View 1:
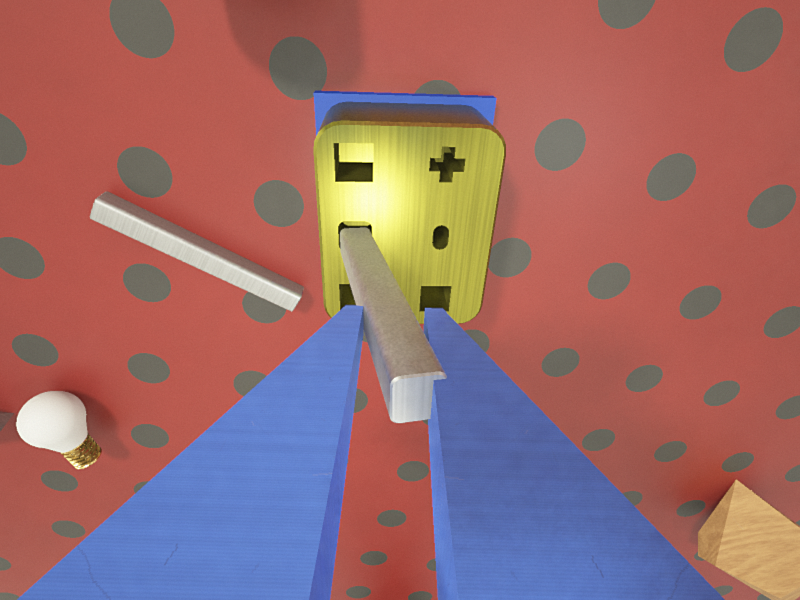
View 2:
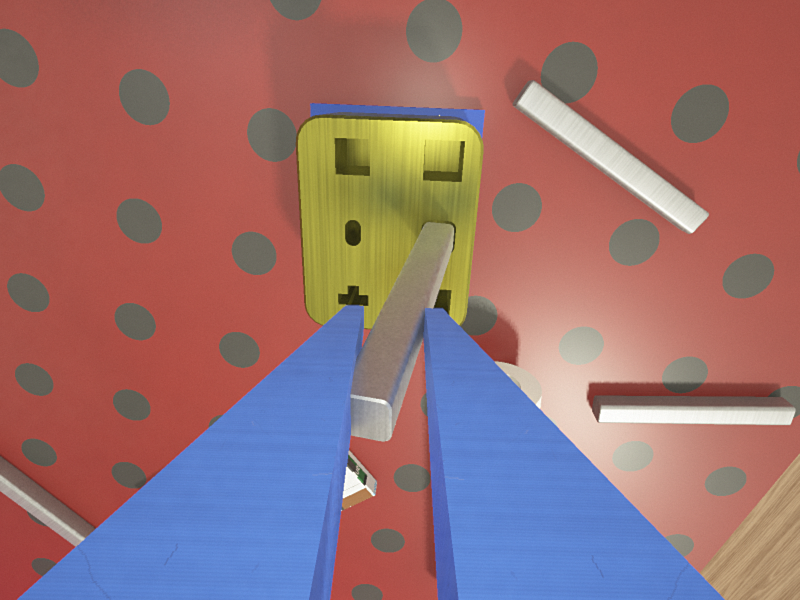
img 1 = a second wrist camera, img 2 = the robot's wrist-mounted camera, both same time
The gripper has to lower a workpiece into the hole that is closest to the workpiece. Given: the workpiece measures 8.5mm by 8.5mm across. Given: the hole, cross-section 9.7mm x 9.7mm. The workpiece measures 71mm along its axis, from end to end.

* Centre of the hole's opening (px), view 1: (355, 236)
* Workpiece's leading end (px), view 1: (355, 242)
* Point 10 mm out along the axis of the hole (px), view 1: (354, 252)
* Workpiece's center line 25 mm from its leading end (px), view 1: (369, 276)
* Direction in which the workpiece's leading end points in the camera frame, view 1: [-0.21, -0.43, 0.88]
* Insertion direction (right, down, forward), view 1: [-0.05, -0.54, 0.84]
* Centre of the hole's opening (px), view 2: (438, 237)
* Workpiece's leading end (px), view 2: (438, 237)
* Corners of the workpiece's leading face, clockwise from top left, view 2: (424, 221), (454, 224), (452, 252), (422, 249)
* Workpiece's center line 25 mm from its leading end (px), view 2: (421, 277)
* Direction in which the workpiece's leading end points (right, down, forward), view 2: [0.23, -0.50, 0.84]
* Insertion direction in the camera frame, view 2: [0.06, -0.40, 0.91]
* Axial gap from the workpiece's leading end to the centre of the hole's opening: 2 mm
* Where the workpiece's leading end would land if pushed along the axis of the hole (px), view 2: (438, 235)
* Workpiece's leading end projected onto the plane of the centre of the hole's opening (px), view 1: (355, 239)
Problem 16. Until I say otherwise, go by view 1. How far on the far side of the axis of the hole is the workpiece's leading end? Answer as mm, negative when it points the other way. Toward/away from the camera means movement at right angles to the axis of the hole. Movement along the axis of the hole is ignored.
1
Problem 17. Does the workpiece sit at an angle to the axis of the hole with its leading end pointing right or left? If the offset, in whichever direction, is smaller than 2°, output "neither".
Left
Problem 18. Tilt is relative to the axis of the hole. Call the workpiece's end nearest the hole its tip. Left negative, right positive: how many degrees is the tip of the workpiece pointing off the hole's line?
-9°
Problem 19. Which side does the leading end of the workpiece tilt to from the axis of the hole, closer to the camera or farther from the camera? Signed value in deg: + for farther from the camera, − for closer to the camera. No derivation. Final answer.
8
